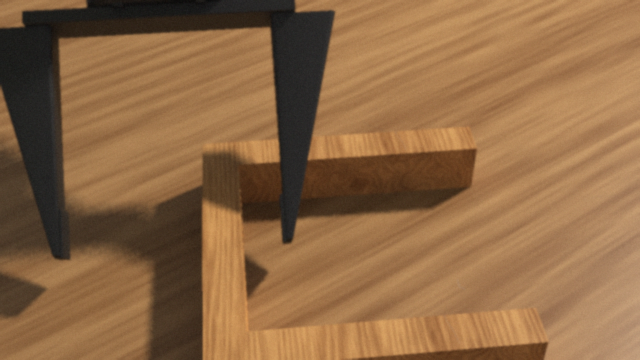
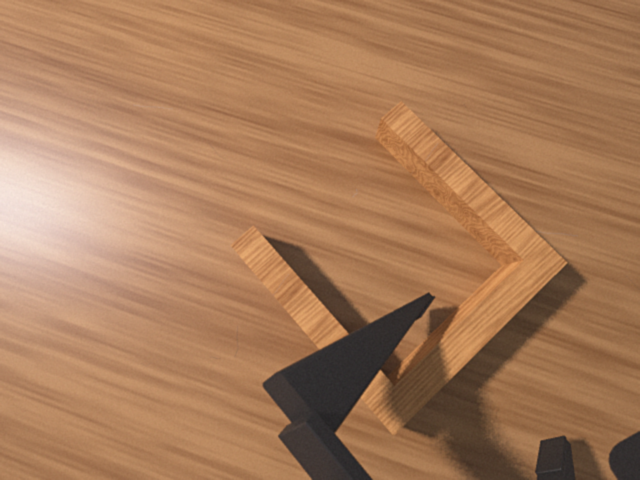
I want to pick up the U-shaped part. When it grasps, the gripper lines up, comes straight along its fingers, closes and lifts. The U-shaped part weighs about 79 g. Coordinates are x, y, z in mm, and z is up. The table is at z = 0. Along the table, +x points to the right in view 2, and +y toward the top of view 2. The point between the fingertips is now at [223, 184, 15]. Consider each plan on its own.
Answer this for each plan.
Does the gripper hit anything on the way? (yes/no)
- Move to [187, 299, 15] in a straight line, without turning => yes
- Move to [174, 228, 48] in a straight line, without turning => no
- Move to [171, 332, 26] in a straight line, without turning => yes
